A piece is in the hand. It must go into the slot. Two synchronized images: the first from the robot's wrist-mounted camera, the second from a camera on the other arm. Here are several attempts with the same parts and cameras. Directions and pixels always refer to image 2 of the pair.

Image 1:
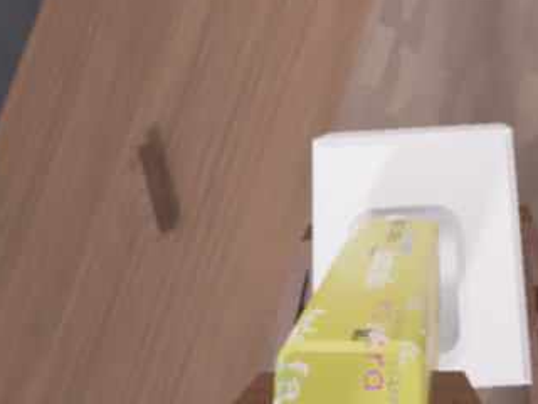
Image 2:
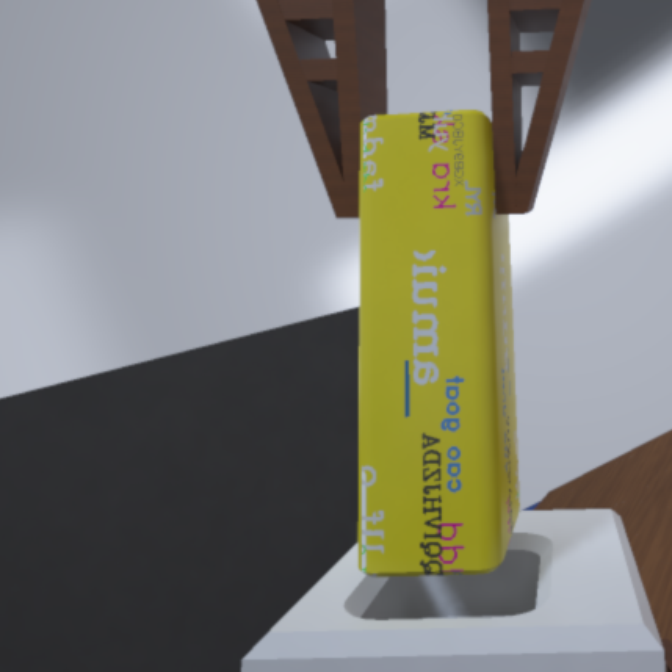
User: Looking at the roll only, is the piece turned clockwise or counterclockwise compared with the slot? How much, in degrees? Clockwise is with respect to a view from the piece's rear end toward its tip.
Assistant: 3 deg clockwise
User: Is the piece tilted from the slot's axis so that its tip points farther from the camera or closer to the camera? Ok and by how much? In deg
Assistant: 3 deg farther
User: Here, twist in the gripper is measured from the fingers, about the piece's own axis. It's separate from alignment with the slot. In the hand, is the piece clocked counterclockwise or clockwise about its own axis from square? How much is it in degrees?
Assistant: 0 deg
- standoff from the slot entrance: 3.2 mm

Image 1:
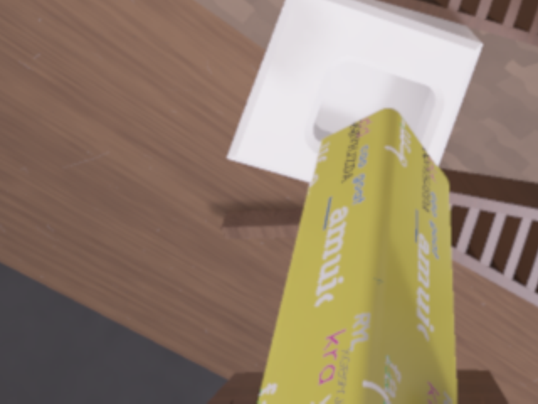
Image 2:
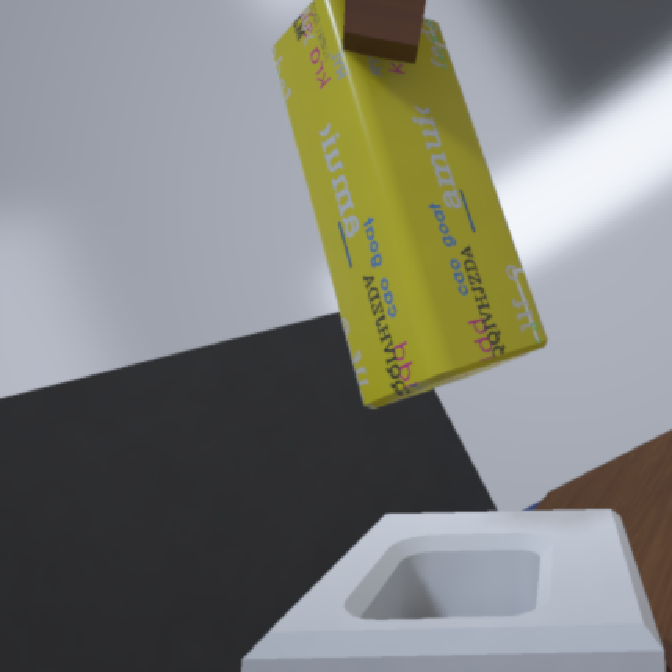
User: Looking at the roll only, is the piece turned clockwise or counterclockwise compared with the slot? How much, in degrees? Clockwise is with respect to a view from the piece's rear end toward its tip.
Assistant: 38 deg clockwise
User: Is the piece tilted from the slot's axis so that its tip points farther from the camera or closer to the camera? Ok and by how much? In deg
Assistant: 5 deg closer
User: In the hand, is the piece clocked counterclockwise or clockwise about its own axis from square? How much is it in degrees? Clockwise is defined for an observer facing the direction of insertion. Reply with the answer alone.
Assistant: 30 deg counterclockwise
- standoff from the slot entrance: 26.8 mm

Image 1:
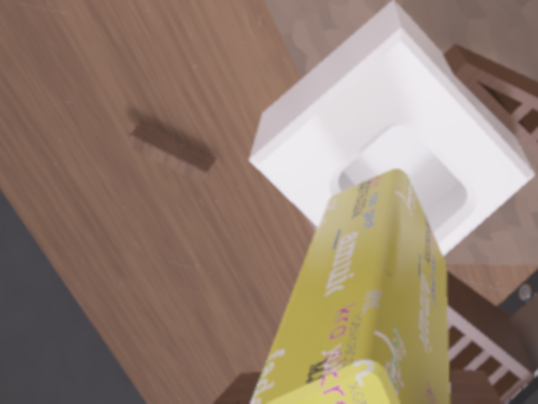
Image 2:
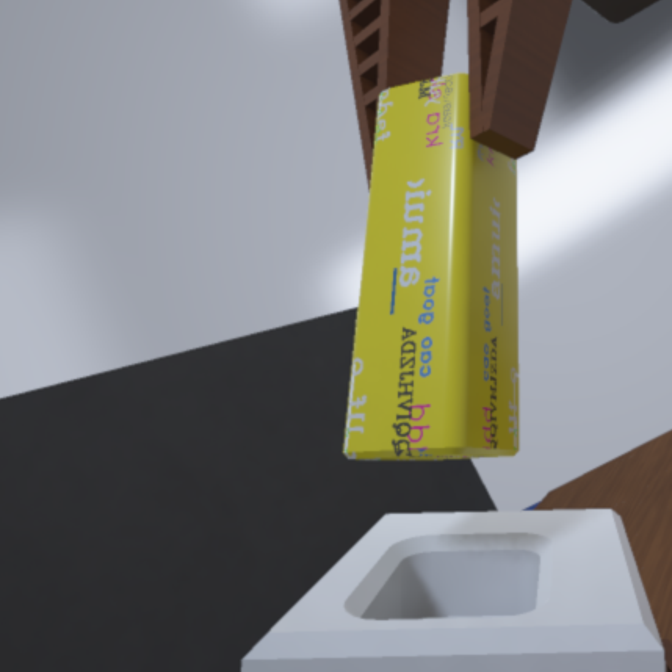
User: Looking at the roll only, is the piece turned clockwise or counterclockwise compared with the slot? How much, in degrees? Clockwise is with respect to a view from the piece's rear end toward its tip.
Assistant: 17 deg clockwise
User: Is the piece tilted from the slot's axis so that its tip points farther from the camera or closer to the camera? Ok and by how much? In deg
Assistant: 11 deg closer
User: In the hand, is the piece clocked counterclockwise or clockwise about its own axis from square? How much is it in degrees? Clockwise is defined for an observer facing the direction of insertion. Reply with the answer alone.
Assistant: 24 deg counterclockwise
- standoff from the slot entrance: 14.6 mm
